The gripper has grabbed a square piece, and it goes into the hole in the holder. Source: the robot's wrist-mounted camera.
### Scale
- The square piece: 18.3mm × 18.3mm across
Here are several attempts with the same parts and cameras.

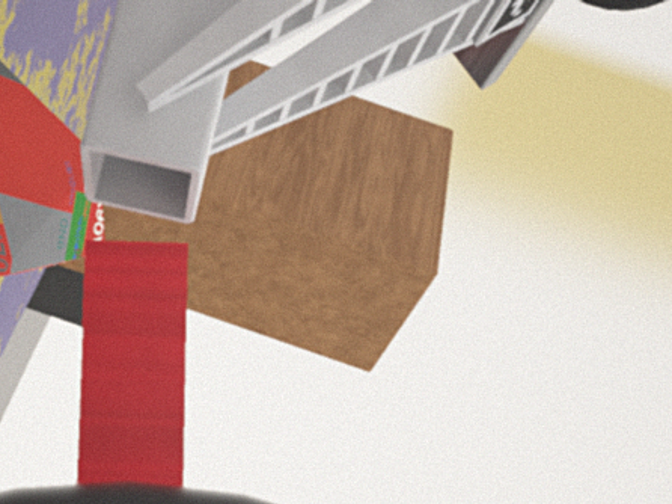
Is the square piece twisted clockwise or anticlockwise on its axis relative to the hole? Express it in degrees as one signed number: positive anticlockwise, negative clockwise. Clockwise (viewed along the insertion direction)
0.0
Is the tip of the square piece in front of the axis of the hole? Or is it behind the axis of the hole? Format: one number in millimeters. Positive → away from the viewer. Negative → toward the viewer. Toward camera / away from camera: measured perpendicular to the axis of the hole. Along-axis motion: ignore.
3.0
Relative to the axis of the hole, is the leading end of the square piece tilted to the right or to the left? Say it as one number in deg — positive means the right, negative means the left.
-11.7
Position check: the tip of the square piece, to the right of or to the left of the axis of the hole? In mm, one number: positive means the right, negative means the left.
2.7

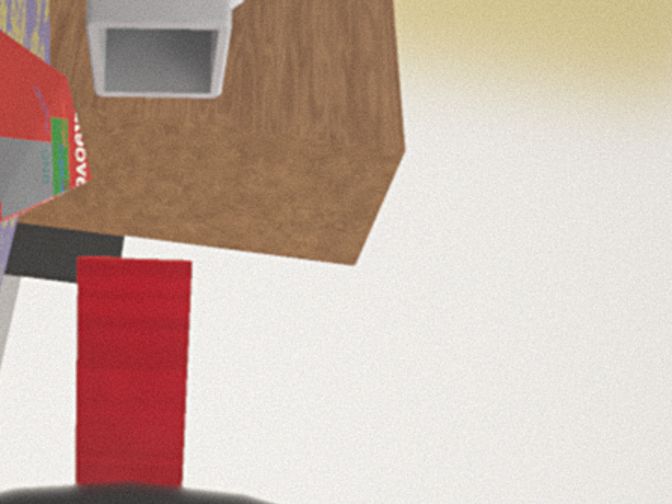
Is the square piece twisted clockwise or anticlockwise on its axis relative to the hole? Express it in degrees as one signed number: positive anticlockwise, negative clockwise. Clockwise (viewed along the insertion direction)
0.2
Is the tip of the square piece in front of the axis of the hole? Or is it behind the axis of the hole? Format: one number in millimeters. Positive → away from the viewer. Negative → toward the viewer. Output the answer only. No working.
6.5
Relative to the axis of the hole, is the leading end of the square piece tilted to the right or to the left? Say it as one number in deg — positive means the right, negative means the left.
0.3
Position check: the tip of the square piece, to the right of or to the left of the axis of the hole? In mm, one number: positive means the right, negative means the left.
-2.7

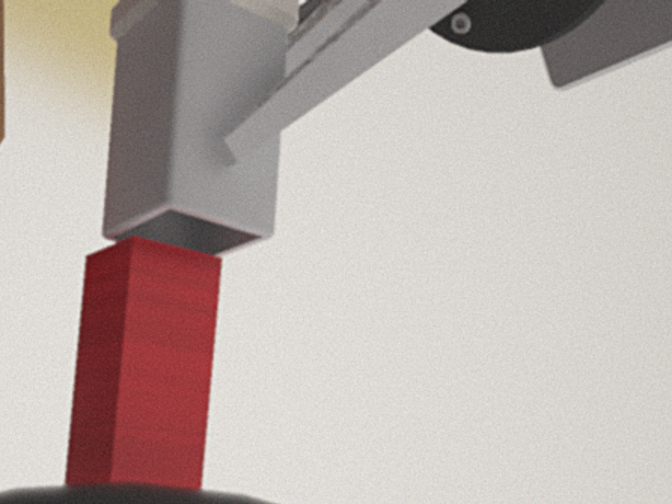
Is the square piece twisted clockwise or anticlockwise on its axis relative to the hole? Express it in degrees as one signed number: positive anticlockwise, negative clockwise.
1.2
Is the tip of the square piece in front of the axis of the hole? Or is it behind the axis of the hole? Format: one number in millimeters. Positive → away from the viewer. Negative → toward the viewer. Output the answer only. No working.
9.7
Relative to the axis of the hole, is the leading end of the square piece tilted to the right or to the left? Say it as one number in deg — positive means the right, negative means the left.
1.0
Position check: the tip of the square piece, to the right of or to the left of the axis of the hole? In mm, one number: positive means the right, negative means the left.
-5.6

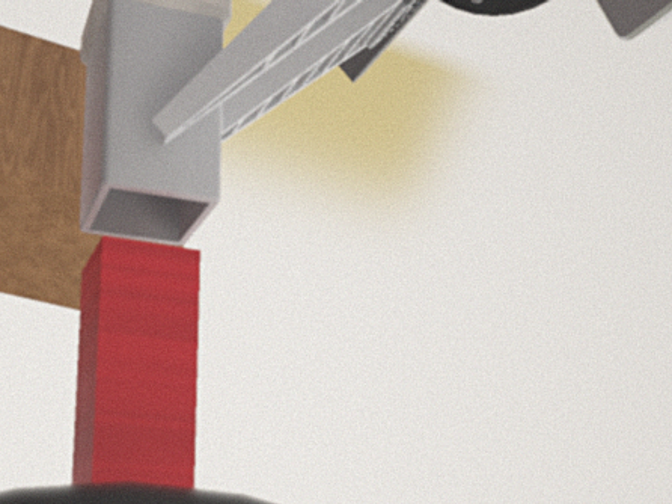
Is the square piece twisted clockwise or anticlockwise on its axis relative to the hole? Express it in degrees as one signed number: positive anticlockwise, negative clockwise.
-0.8
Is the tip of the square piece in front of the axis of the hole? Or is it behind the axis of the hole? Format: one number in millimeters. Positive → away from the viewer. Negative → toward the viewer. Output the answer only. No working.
1.8
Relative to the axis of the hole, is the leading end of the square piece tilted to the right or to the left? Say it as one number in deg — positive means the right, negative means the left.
0.3
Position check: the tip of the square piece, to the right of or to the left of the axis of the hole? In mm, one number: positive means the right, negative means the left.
-1.3

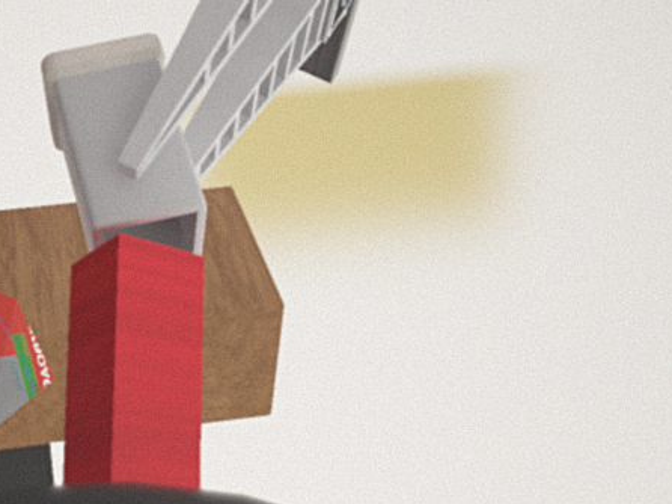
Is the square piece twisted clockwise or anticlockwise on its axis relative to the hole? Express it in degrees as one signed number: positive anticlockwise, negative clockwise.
-31.1
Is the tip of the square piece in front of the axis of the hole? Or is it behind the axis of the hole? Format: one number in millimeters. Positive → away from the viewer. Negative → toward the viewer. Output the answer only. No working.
-7.3
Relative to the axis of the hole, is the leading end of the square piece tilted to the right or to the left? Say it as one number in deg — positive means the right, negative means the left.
16.8
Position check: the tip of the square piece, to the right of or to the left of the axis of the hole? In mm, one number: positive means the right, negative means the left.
-3.2

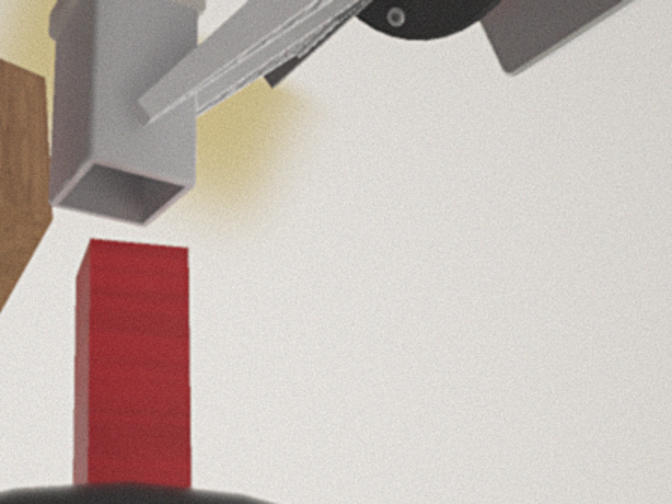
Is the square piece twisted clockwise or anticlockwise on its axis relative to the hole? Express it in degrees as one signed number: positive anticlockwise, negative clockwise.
13.4
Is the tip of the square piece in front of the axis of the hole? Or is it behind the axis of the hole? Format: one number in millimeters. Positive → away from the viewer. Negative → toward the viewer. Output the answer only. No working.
0.9
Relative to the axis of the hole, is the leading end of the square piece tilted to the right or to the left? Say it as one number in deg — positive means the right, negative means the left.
-1.4
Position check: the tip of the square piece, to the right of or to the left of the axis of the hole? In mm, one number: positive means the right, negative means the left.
2.2
